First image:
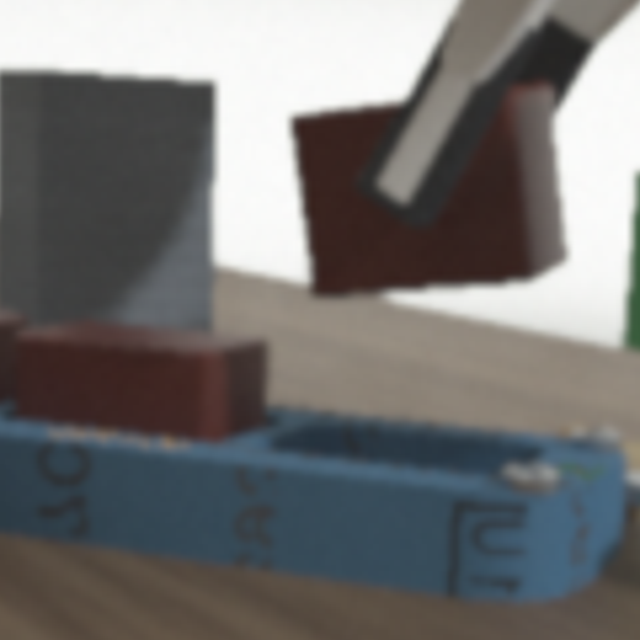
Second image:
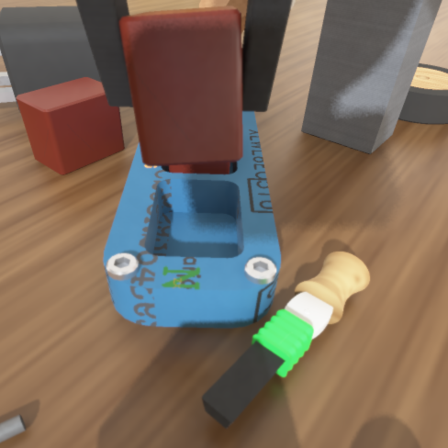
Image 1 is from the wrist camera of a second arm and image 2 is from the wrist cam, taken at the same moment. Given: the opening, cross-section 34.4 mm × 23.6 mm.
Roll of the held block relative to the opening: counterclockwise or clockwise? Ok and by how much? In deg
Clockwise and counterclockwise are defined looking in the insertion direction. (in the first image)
0°

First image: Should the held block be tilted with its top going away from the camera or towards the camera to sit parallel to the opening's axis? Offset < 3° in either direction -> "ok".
ok

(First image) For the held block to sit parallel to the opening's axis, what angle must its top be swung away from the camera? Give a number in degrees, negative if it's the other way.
2

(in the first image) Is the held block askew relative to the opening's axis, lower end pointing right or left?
right
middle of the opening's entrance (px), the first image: (402, 447)
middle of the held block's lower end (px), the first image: (442, 281)
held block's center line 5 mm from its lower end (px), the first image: (438, 241)
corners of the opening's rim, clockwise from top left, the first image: (240, 447), (317, 421), (555, 447), (500, 478)
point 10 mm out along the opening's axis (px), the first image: (405, 371)
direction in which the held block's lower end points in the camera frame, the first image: [0.11, 0.97, 0.20]
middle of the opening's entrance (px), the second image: (196, 213)
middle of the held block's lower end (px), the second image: (195, 140)
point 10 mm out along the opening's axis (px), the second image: (196, 179)
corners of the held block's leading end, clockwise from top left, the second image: (162, 125), (234, 121), (240, 161), (145, 166)
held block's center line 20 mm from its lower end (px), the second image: (186, 30)
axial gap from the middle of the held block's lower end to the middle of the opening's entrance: 22 mm
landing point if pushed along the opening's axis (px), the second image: (195, 223)
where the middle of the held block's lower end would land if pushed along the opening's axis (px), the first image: (434, 451)

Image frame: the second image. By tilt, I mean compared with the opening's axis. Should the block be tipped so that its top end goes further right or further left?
right

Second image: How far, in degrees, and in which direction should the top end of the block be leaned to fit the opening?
5° to the right
